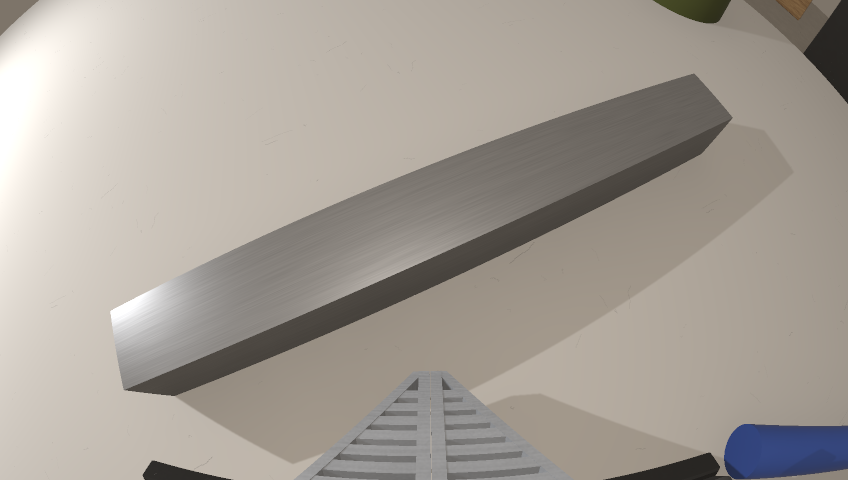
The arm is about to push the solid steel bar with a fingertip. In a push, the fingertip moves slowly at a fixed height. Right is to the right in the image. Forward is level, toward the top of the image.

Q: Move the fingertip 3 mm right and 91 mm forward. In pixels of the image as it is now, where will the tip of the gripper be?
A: (437, 140)

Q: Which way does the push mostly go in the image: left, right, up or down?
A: up

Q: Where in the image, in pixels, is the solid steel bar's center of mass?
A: (471, 211)

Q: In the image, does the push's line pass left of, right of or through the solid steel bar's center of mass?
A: Left of it

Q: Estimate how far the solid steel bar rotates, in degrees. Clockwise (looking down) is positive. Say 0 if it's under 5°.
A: 19
